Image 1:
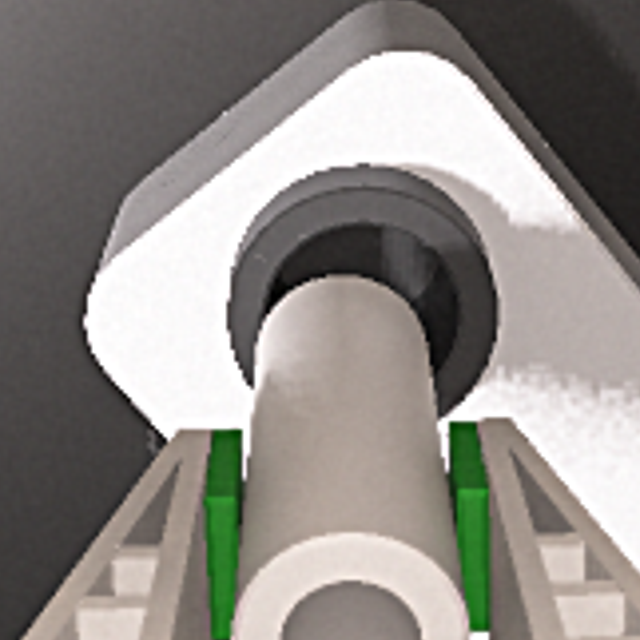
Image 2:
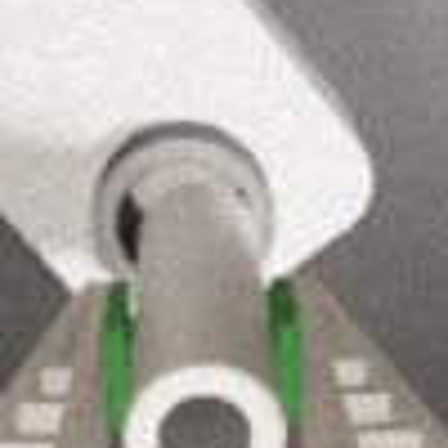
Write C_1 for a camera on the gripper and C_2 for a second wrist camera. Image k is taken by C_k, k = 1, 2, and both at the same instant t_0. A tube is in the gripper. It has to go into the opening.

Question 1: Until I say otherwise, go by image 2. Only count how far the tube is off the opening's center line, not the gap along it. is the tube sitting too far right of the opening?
yes
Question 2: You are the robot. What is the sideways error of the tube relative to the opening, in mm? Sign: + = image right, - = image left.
+2 mm
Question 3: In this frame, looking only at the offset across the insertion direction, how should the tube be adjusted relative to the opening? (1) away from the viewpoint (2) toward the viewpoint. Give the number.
1
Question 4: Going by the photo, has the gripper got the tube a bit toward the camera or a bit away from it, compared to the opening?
A bit toward the camera, 1 mm.
